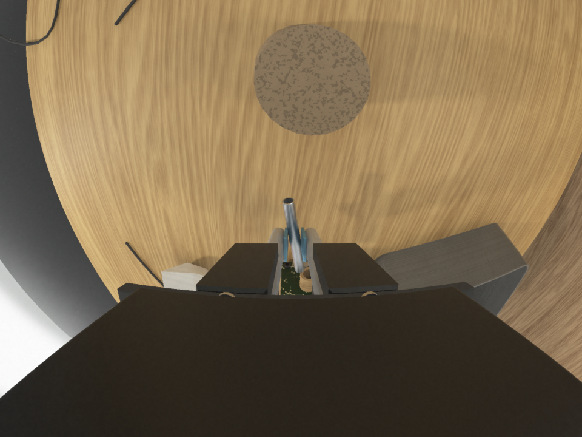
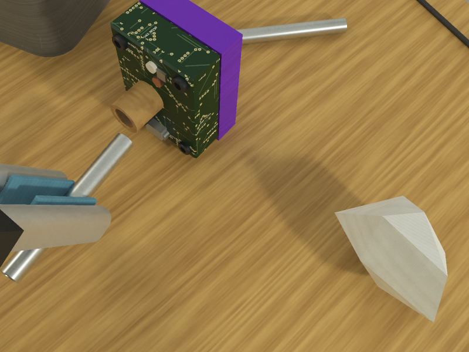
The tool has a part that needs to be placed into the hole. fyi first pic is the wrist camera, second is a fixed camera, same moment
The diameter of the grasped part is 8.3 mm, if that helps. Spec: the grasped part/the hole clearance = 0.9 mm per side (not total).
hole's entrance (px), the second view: (123, 118)
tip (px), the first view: (299, 268)
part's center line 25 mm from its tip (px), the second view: (85, 187)

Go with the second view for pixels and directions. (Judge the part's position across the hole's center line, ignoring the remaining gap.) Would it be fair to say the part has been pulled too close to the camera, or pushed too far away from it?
pulled
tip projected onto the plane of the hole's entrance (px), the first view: (299, 274)
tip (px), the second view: (125, 140)

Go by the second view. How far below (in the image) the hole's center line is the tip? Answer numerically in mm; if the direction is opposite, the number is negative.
6.8
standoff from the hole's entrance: 7.1 mm

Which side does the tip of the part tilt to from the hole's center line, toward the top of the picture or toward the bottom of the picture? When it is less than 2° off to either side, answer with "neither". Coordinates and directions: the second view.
up

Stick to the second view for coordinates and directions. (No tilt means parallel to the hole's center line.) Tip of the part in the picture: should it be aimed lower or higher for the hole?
lower
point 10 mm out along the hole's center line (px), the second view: (106, 134)

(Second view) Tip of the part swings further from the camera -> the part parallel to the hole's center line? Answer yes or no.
no
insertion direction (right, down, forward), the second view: [0.62, -0.68, 0.39]
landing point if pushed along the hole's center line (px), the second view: (137, 129)
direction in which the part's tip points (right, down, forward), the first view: [0.13, 0.78, 0.61]
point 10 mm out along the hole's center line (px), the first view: (309, 266)
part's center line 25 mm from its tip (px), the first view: (296, 247)
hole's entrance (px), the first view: (309, 273)
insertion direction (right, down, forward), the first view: [0.00, 0.79, 0.61]

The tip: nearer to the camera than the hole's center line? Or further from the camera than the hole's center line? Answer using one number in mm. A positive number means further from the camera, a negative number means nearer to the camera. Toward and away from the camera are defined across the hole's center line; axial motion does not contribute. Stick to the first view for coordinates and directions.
-0.9

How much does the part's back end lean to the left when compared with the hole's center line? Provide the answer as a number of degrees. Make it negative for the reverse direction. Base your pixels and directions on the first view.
7

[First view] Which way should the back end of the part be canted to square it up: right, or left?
It should be canted right.
